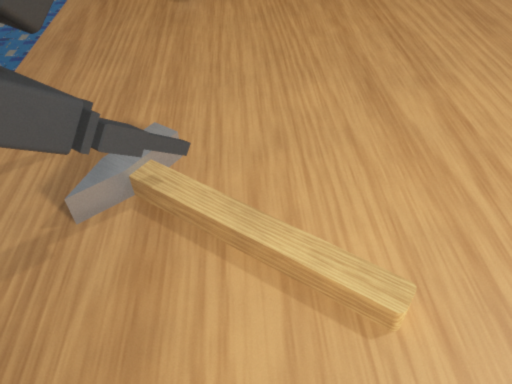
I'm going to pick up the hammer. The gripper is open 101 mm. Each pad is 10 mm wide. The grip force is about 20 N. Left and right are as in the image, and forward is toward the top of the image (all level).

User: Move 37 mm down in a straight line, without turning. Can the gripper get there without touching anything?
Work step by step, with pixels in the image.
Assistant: Path of the gripper's tip: (134, 126) to (143, 161)
Height above the table: 48 mm to 11 mm
After 23 mm, a finger hits the hammer at (190, 179).
Answer: No.
